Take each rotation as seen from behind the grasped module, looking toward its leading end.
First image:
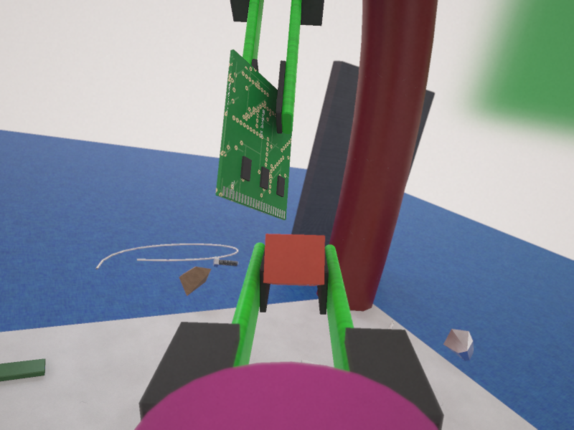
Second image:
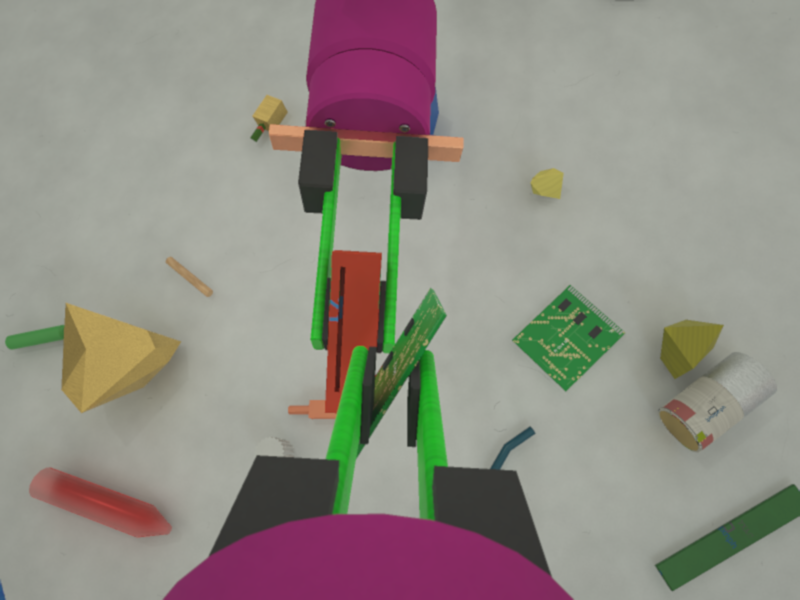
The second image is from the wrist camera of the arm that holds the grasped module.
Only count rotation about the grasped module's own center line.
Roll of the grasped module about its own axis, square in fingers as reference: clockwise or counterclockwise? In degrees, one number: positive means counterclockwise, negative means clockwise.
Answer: -28

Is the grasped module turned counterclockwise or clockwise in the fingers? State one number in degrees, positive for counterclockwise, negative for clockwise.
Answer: -28
